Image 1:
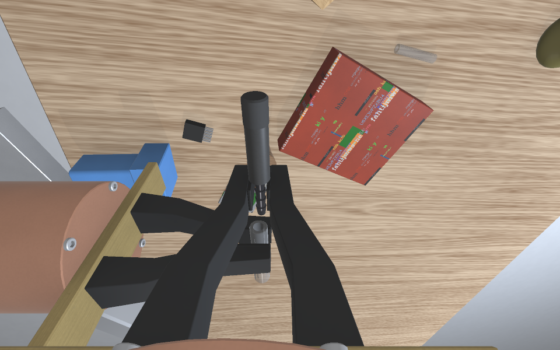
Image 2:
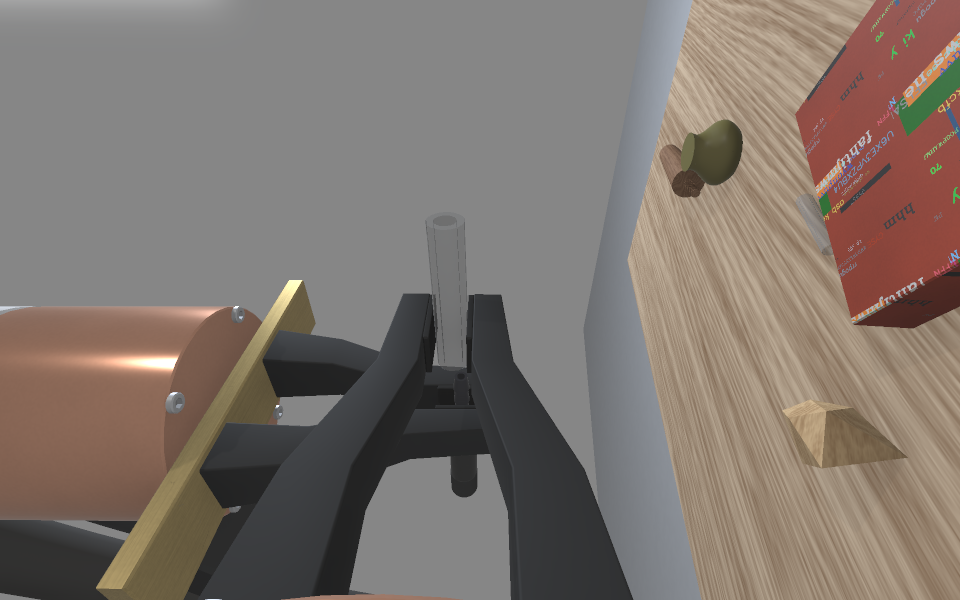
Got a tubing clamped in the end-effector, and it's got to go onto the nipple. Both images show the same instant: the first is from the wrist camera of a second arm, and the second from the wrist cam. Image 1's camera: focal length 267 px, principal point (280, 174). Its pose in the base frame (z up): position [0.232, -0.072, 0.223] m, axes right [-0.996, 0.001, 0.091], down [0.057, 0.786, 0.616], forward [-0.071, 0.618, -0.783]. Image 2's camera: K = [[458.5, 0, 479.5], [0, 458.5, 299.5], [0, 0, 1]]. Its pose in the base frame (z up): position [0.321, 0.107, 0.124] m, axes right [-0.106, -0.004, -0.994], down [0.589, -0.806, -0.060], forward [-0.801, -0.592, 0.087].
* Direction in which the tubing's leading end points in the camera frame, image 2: [0.01, 0.81, 0.59]
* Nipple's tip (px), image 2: (461, 376)
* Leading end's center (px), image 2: (453, 360)
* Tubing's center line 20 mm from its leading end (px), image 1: (260, 253)
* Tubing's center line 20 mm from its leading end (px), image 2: (449, 299)
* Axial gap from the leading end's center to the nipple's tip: 7.6 mm
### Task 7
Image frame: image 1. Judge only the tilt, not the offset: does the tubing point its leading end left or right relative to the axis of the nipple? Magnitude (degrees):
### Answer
0 degrees
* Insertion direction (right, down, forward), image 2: [0.00, 0.81, 0.59]
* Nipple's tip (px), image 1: (261, 212)
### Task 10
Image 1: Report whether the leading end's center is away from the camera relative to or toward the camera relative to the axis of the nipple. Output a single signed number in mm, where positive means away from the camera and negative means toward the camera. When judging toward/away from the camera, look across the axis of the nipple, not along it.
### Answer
-1.5
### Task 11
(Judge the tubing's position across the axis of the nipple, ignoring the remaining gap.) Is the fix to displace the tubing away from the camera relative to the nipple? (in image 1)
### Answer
Yes
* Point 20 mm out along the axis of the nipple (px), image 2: (459, 319)
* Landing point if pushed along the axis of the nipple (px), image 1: (257, 215)
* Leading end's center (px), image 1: (258, 226)
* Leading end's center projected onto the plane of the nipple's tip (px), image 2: (454, 380)
